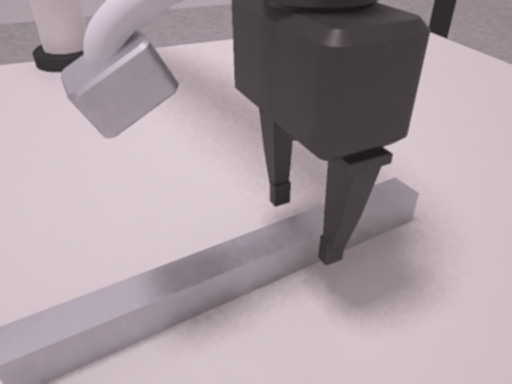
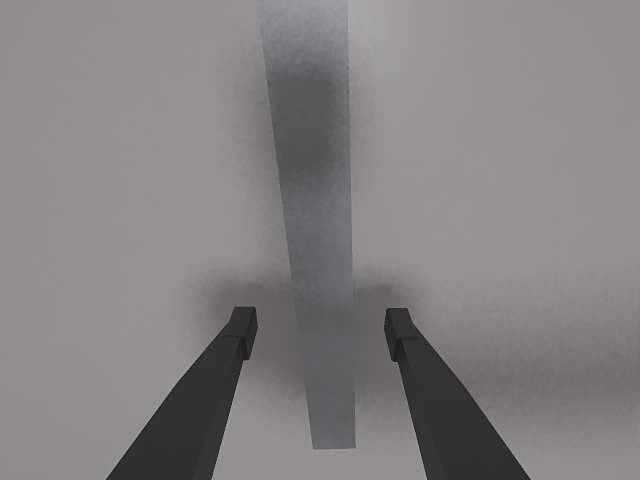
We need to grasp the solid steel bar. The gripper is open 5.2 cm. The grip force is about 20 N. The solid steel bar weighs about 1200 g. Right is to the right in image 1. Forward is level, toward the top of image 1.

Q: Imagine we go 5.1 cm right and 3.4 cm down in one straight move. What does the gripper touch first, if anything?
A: The solid steel bar
